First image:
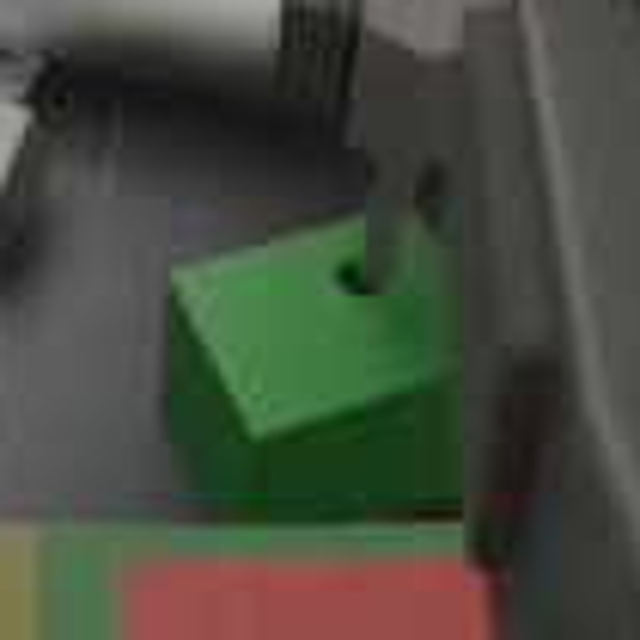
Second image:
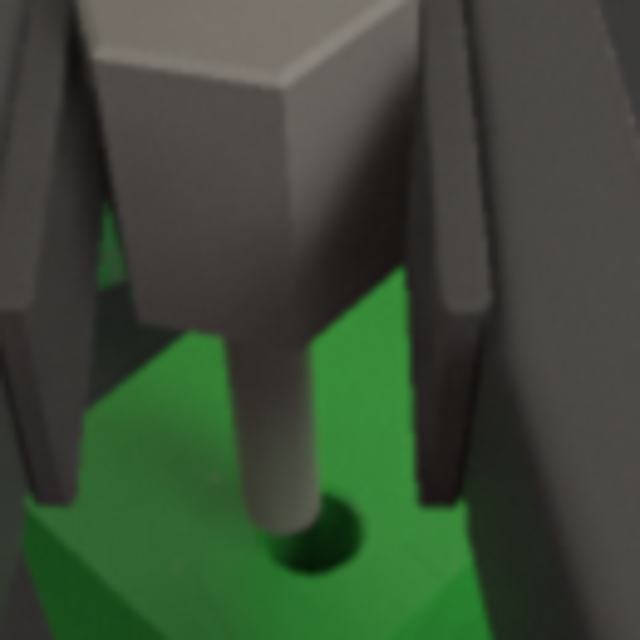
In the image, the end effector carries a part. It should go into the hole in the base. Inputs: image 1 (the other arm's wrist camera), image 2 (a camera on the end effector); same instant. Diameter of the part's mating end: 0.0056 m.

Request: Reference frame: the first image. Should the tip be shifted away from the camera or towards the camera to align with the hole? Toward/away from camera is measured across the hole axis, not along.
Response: away
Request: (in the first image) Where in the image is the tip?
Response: (376, 270)
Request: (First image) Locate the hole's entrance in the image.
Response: (361, 276)
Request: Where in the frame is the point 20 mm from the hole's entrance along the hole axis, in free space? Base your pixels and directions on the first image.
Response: (380, 181)
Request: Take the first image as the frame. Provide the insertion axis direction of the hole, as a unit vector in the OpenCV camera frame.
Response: [-0.09, 0.71, 0.70]
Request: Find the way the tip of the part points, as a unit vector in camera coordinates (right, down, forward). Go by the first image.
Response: [-0.09, 0.71, 0.70]
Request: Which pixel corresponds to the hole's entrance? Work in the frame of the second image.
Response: (311, 529)
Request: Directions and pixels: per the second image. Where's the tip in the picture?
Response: (281, 503)
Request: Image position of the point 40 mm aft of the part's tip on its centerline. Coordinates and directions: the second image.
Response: (246, 101)
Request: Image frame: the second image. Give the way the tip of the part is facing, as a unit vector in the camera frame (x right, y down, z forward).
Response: [0.04, 0.73, 0.68]
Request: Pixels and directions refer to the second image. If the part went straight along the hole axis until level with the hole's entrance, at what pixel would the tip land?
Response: (283, 523)
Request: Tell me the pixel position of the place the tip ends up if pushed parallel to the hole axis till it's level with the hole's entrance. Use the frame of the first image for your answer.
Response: (373, 283)
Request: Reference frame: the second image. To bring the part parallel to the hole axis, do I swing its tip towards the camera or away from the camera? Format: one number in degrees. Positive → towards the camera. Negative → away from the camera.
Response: 0
